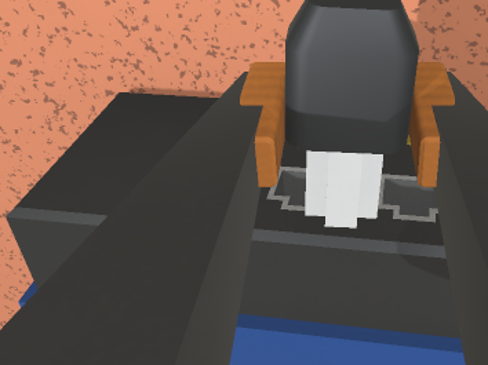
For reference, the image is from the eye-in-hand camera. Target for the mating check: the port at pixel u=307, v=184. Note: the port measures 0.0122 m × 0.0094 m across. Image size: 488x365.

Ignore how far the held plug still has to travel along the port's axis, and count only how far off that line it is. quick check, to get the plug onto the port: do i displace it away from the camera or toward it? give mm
away from the camera, 14.6 mm
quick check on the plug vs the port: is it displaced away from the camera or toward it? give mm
toward the camera, 14.6 mm
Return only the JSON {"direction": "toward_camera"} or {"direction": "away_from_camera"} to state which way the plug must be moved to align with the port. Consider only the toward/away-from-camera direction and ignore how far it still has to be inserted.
{"direction": "away_from_camera"}
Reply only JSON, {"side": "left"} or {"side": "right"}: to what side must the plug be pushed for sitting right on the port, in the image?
{"side": "left"}
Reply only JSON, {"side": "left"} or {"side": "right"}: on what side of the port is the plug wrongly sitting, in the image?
{"side": "right"}
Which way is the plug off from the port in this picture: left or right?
right
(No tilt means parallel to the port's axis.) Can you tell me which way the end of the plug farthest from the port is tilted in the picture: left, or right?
Right
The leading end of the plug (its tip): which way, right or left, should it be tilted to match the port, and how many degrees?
Right, 4°
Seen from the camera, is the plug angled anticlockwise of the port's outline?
Yes
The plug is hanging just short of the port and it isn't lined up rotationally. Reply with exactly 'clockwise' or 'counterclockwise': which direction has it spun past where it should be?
counterclockwise
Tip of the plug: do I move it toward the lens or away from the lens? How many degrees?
Away from the lens, 2°
